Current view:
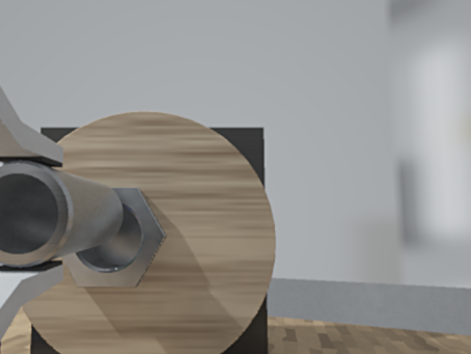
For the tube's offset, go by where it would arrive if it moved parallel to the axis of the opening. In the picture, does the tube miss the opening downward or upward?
It misses upward in the picture.

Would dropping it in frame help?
Yes

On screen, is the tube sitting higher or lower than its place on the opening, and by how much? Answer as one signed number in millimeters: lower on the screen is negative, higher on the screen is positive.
+13.1 mm

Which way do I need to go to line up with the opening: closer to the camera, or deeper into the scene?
Closer to the camera.

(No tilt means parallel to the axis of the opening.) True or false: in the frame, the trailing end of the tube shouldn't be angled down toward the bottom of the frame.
True

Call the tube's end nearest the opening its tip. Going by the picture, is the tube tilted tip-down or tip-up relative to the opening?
tip-up
